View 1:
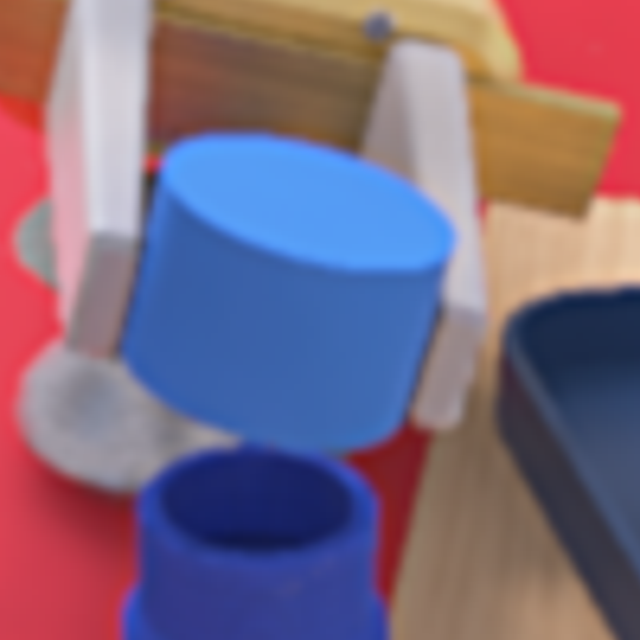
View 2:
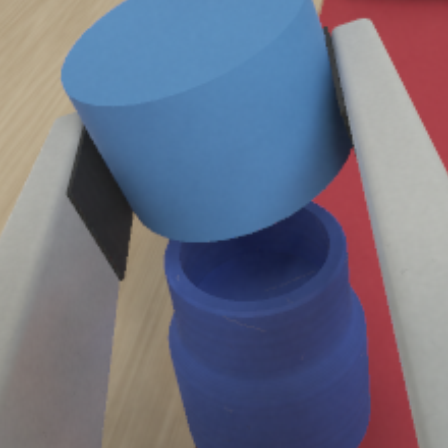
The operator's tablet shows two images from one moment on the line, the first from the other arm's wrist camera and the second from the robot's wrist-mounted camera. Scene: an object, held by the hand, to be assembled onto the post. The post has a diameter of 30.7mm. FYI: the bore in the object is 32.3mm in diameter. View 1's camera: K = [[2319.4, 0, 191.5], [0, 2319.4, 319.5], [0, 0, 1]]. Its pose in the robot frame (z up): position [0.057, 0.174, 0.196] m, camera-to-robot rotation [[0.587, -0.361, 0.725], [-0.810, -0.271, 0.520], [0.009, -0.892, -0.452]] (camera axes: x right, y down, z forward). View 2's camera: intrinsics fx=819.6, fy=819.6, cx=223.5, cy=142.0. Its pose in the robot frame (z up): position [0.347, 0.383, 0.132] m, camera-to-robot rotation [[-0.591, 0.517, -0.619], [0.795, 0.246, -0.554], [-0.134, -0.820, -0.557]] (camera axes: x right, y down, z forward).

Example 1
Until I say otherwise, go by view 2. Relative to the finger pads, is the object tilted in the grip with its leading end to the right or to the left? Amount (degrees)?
0 deg
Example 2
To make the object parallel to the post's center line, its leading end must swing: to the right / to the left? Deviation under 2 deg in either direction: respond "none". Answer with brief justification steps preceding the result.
Leading end at (240, 158)
20 mm back along its center line: (192, 51)
If it were straight, that would be at (222, 43)
The difference has a component of 31.5 px to the left
At about 7.1 px/mm, that's 31.5 / 7.1 = 4.4 mm
Its upper end leans asin(4.4 / 20) = 13° that way, so its leading end points to the right
So: Left
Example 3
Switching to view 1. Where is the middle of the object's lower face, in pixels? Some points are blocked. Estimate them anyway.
(261, 376)
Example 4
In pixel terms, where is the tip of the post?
(257, 499)
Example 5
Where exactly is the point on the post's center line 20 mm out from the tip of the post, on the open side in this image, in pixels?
(261, 361)
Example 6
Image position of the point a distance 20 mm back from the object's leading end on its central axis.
(301, 232)
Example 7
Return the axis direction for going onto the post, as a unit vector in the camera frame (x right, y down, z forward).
[-0.01, 0.89, 0.45]
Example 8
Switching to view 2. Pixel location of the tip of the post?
(253, 246)
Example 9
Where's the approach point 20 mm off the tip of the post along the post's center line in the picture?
(239, 148)
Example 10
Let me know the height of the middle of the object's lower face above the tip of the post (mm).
18.0 mm
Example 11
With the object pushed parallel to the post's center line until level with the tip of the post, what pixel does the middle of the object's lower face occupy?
(253, 245)
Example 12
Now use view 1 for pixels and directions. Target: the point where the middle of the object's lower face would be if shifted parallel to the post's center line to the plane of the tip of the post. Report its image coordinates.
(258, 500)
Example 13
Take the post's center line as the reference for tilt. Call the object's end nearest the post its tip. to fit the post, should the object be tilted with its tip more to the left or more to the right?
right
